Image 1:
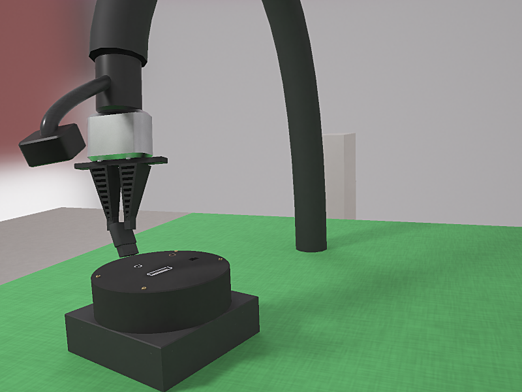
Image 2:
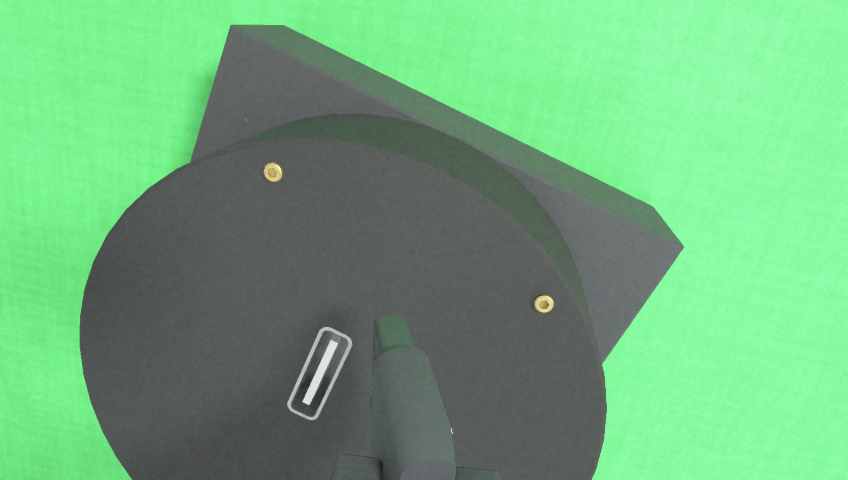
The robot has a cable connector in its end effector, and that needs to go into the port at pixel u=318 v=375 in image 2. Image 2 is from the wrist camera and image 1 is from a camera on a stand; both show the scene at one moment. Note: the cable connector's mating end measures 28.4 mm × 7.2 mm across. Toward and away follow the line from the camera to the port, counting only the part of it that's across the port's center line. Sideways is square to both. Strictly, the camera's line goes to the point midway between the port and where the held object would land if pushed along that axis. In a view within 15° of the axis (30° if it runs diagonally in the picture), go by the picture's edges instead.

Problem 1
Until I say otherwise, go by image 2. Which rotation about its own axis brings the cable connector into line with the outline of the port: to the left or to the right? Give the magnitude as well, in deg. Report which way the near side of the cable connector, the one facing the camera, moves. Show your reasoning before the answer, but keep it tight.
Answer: Across its leading end, its midline runs from (371, 367) to (404, 364)
Matched to the port, that would run from (372, 363) to (402, 368)
So it's rolled about 21° to the left
=> Right, 21 degrees

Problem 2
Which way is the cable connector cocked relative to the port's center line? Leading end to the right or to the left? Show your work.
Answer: Leading end at (388, 366)
20 mm back along its center line: (405, 439)
If it were straight, that would be at (366, 424)
The difference has a component of 42.9 px to the right
At about 5.29 px/mm, that's 42.9 / 5.29 = 8.1 mm
Its back end leans asin(8.1 / 20) = 24° that way, so its leading end points to the left
=> Left

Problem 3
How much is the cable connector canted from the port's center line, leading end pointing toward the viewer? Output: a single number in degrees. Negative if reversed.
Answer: 2

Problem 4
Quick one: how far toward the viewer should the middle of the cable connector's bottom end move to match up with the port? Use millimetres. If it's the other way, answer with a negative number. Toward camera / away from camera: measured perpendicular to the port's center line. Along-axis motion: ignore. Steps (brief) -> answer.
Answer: Image 2: leading end at (388, 366), port at (318, 375)
Image 1: leading end at (129, 255), port at (159, 271)
Let g be the gap along the axis, d the offset away from image 2's camera, and s the offset to the right in image 2
s ≈ 14.2 mm
In image 2 it looks -8.6 mm out along the axis: 0.62 g + 0.78 d - 0.06 s = -8.6
In image 1 it looks 19.2 mm out along the axis: 0.96 g + 0.19 d + 0.22 s = 19.2
Solving: g = 22.2 mm, d = -27.6 mm
=> -27.6

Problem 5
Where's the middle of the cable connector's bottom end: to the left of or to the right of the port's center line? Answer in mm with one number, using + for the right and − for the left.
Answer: 14.2
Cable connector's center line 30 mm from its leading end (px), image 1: (120, 228)
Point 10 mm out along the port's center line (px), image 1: (159, 262)
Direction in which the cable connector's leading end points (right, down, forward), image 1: [0.34, 0.93, -0.12]
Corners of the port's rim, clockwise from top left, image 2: (324, 328), (350, 340), (313, 418), (289, 407)
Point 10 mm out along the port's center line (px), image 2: (306, 396)
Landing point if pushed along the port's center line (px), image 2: (406, 318)
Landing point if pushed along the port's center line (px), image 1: (131, 276)

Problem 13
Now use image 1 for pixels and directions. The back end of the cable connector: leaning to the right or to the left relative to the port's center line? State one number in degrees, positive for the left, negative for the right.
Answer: 14

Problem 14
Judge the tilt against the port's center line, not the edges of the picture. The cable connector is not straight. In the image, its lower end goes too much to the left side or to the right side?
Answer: right
